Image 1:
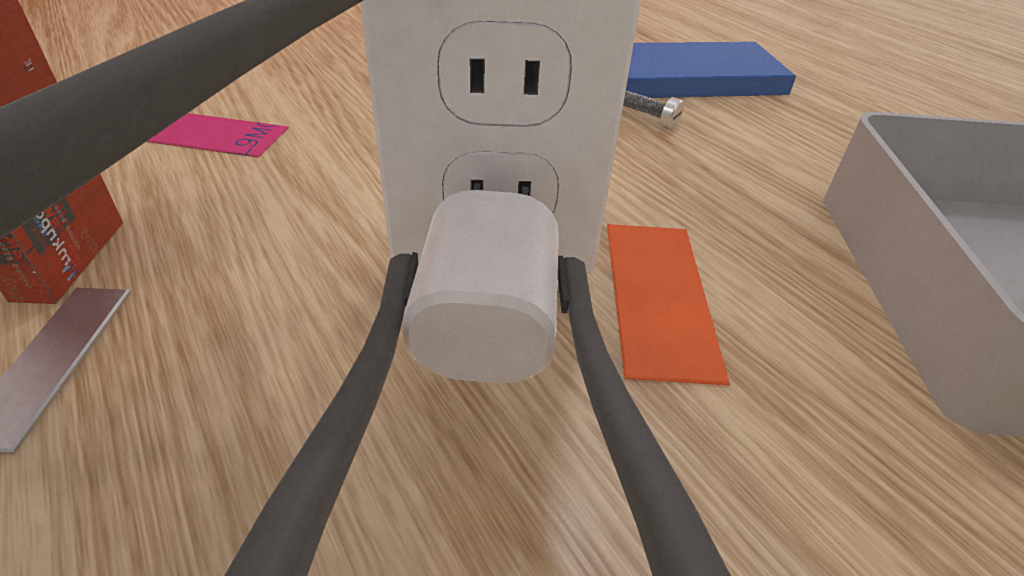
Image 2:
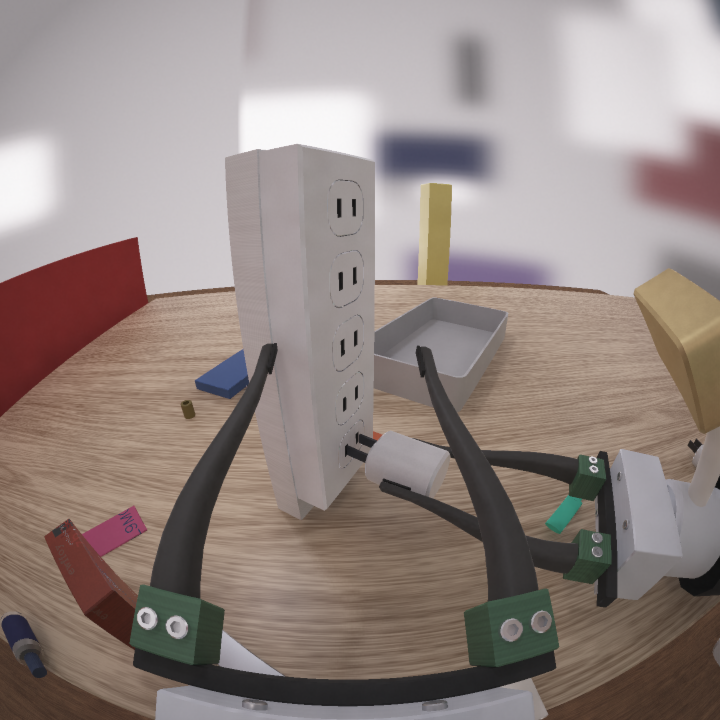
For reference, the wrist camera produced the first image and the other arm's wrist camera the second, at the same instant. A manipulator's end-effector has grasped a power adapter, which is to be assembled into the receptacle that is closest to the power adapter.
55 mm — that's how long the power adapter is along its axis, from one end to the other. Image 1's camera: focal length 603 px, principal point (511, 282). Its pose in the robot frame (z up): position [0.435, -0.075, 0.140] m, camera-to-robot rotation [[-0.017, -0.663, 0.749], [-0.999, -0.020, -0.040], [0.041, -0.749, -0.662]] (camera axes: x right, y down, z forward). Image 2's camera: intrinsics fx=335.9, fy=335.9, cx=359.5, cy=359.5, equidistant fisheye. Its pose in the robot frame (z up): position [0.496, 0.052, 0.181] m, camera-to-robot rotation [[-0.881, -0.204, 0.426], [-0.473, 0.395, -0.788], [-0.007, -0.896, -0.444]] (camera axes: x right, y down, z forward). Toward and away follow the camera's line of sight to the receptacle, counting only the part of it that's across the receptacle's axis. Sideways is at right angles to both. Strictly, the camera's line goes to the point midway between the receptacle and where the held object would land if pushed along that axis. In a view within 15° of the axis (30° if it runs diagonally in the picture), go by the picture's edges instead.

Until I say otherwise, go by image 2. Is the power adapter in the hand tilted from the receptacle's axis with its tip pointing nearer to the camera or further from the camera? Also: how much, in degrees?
3.6° further
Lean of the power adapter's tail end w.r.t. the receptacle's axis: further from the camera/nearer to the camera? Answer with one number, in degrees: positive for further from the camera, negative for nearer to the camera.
-3.6
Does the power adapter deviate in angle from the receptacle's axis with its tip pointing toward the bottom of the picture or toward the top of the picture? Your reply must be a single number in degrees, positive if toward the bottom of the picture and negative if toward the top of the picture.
-3.7
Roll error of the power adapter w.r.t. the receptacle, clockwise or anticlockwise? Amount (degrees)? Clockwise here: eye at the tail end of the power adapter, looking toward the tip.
0.0°
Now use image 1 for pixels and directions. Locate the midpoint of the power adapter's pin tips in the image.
(501, 194)
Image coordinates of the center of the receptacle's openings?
(500, 193)
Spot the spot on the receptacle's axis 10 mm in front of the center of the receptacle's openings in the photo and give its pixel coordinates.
(500, 215)
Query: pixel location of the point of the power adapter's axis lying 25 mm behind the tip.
(492, 252)
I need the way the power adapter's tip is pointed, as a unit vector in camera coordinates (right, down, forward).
[0.07, -0.66, 0.75]
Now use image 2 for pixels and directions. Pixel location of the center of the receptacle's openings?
(351, 444)
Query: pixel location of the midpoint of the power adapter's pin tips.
(353, 443)
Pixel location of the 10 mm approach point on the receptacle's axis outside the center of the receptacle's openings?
(367, 449)
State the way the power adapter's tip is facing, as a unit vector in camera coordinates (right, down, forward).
[-0.84, -0.24, 0.49]
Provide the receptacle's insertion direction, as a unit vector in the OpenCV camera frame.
[-0.88, -0.20, 0.43]
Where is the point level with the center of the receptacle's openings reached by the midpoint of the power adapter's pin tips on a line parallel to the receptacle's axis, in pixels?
(352, 443)
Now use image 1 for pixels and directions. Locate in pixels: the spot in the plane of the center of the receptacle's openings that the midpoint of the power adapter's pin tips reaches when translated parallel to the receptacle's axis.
(501, 192)
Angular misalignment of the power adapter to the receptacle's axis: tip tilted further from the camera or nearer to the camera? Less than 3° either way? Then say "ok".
ok
